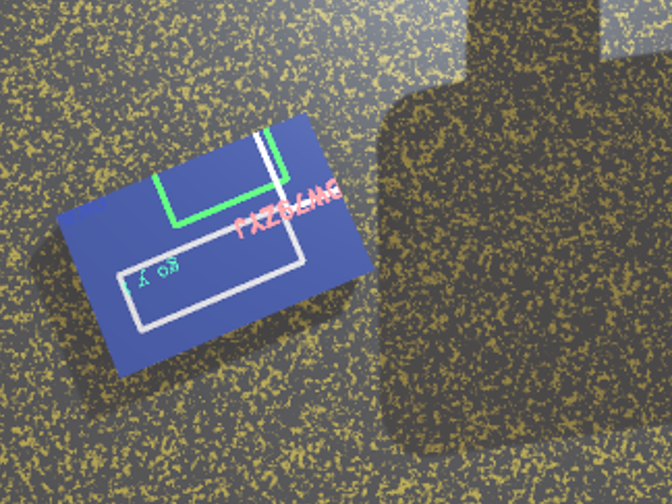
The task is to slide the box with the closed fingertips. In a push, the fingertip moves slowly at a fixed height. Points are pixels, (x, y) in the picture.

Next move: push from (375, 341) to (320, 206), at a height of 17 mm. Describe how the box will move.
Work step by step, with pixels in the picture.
In the picture, it goes mostly up.
The center of mass is at (214, 243).
The push's line passes right of the center of mass.
Pushing up, right of the center of mass, turns it counterclockwise.
Answer: It slides, and turns counterclockwise by about 30° (seen from above).
